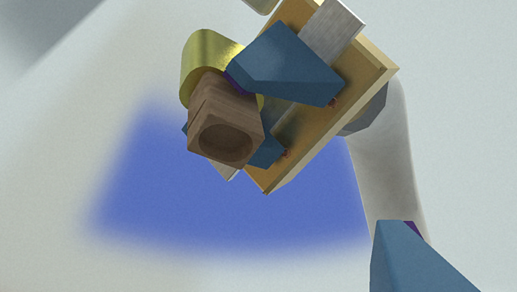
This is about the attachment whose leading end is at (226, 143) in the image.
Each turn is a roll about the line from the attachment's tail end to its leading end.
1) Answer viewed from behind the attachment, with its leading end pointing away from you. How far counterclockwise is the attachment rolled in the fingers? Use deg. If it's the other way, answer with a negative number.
-4.3

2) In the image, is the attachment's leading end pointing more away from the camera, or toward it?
toward

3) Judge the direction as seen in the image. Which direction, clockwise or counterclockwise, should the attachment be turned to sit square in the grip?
clockwise
